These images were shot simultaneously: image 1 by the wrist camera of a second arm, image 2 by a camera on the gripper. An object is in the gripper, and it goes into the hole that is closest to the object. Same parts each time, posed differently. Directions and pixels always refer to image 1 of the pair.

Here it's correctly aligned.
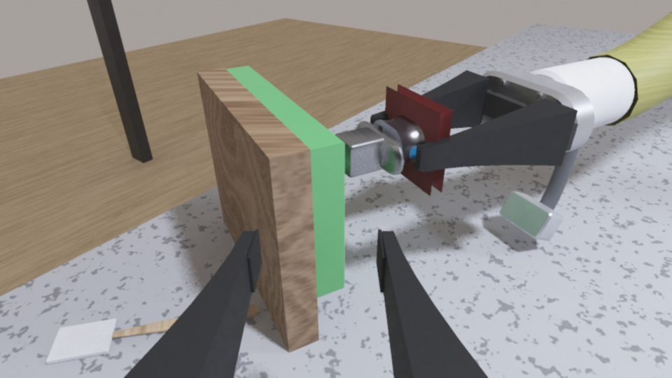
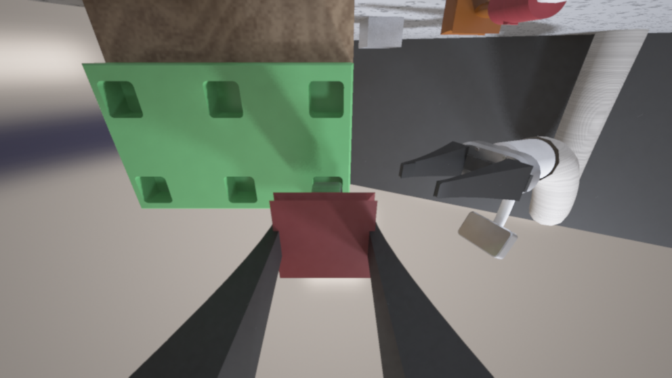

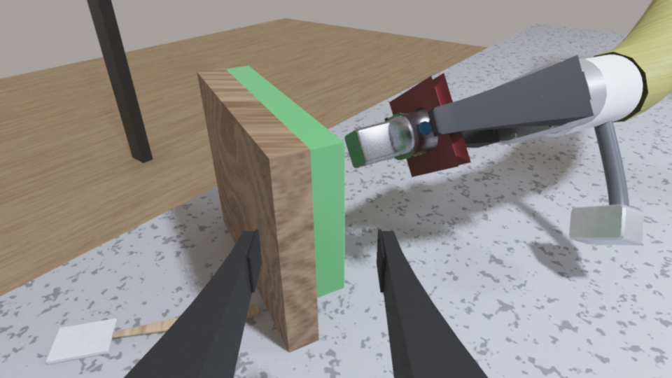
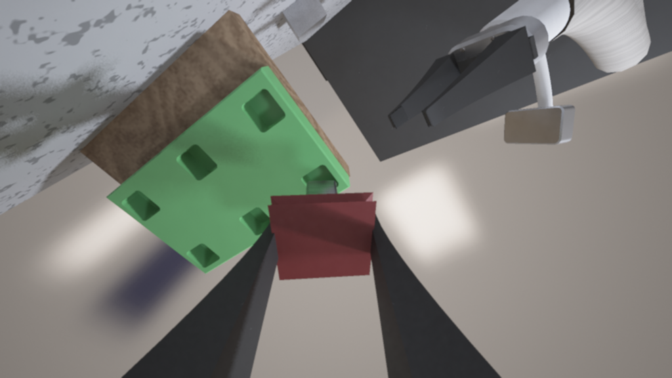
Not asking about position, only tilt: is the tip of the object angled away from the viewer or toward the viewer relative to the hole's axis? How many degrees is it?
2.9° away

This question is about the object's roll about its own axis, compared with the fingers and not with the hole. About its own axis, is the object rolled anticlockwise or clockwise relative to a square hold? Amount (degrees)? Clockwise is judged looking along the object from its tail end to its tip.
0.1° clockwise
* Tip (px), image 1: [354, 149]
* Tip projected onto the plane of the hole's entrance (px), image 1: [332, 155]

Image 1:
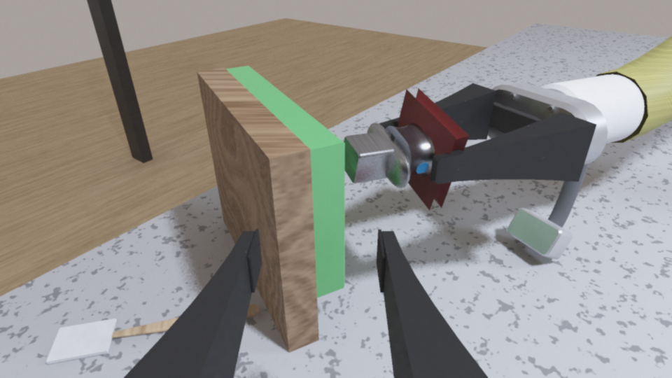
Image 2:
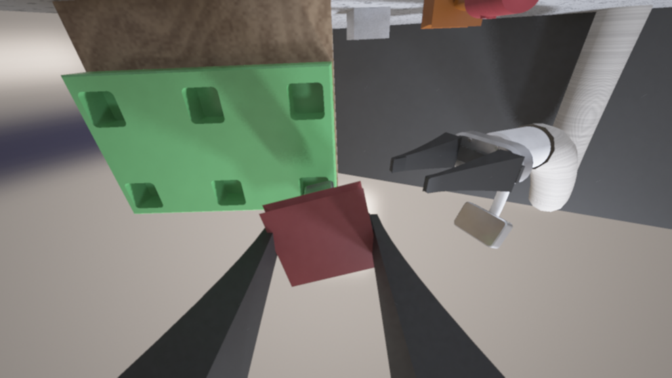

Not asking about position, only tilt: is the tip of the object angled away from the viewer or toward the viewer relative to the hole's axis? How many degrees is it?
1.9° away

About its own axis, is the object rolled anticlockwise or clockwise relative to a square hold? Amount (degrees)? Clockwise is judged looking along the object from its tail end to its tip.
13.6° anticlockwise
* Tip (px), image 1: [349, 159]
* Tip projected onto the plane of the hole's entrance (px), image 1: [336, 163]

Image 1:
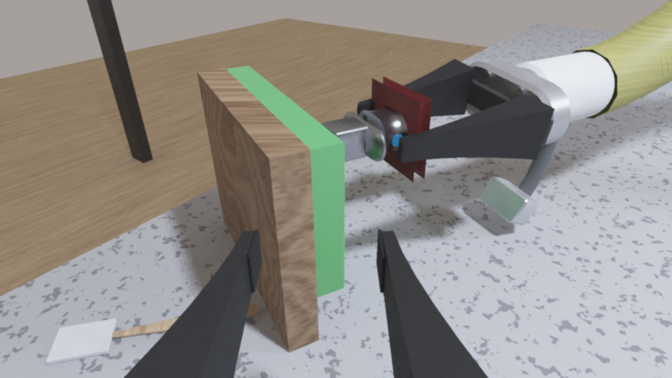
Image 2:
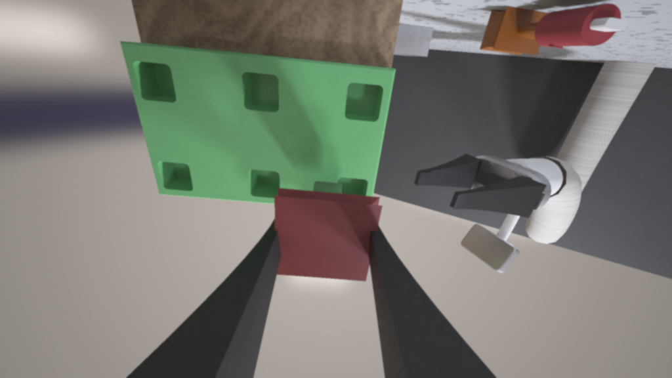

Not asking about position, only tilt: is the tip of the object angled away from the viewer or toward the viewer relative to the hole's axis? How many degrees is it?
0.7° away

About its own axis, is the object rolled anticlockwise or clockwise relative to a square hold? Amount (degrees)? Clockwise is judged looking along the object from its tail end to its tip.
5.9° clockwise
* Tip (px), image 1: [328, 143]
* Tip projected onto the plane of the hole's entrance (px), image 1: [318, 145]

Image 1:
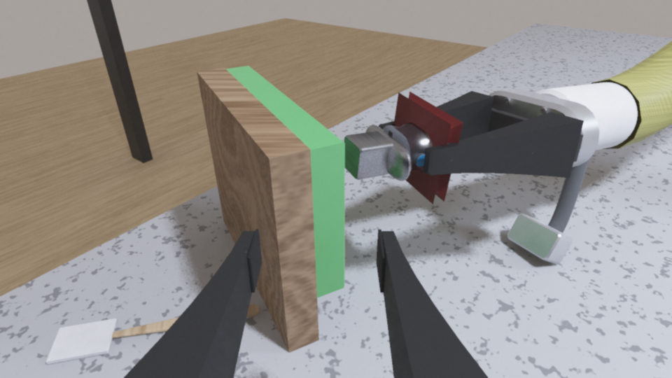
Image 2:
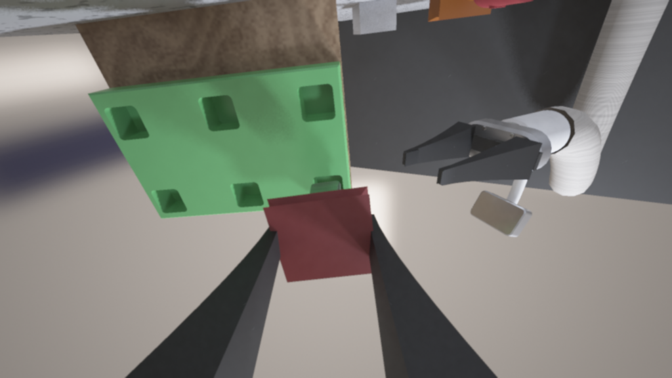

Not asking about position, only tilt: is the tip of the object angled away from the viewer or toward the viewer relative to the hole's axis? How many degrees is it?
0.7° toward

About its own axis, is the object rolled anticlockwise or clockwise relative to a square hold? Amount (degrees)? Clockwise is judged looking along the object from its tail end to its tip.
8.3° anticlockwise
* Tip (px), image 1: [350, 157]
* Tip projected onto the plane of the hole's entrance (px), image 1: [331, 162]
